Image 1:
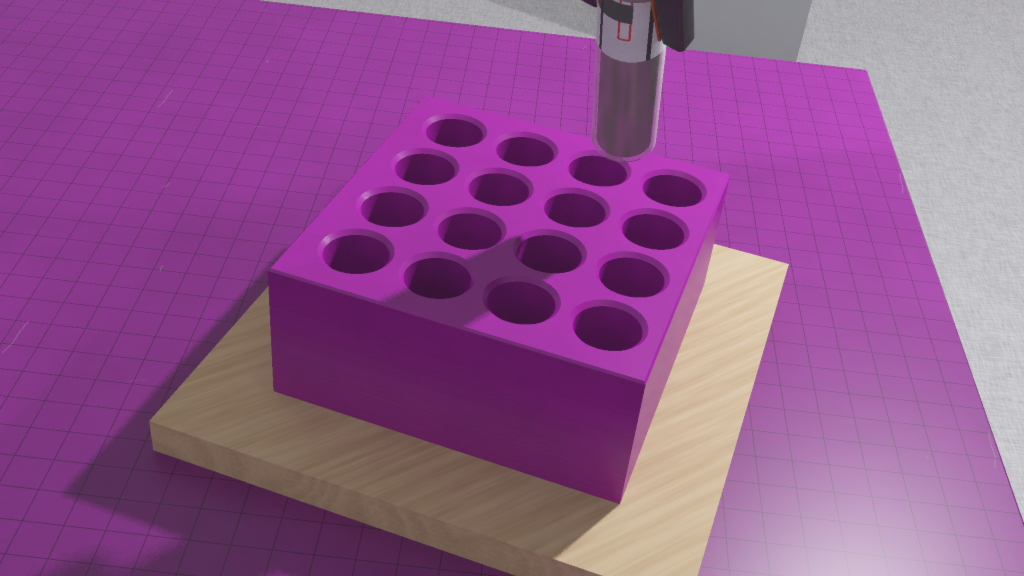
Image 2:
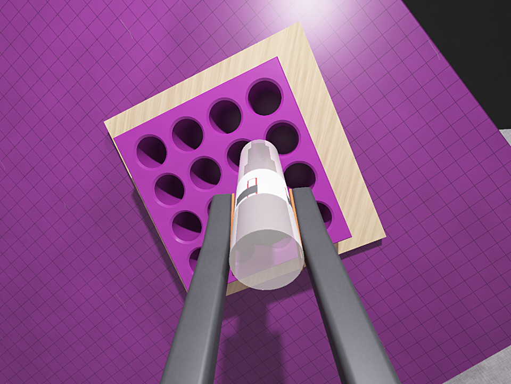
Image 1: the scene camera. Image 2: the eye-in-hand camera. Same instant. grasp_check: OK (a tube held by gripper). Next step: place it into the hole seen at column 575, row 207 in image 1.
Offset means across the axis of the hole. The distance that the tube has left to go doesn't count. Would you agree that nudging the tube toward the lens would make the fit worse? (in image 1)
Yes

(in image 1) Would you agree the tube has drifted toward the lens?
Yes

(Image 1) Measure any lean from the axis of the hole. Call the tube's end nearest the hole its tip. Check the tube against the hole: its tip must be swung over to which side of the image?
Left

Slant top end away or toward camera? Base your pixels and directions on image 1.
away

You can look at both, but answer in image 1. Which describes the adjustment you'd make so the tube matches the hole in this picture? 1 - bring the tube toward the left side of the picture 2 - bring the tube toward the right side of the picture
1

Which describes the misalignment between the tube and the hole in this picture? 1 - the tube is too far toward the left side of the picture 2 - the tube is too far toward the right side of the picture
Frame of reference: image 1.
2

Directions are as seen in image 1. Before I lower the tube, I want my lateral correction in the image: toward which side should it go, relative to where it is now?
The left.
